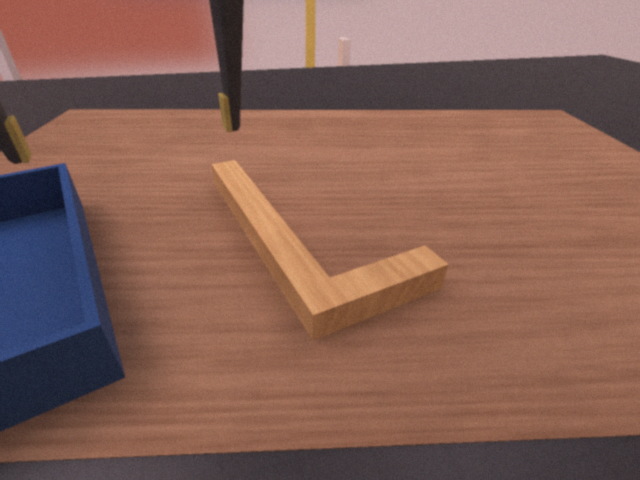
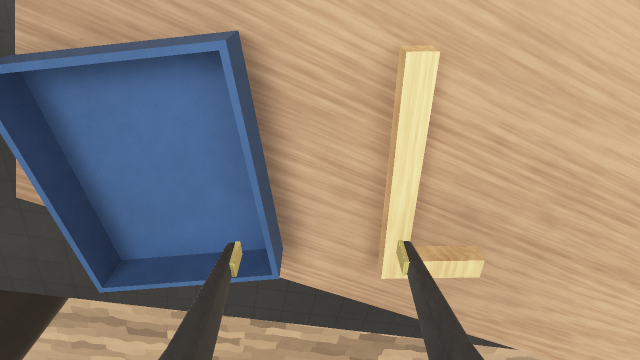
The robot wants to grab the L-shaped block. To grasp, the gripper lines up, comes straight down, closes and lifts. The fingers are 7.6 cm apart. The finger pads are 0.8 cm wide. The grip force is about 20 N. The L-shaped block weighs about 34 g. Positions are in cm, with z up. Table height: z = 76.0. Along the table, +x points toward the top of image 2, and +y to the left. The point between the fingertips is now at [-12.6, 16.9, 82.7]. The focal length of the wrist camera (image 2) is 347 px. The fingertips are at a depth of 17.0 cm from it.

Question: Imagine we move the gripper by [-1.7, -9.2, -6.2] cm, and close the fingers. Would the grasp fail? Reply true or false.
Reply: true

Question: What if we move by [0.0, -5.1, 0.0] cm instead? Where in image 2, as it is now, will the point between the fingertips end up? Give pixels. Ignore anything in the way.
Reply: [422, 246]

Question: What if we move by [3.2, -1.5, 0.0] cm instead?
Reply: [353, 191]

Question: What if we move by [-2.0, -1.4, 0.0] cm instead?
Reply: [346, 275]

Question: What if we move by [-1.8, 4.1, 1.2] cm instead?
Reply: [235, 291]
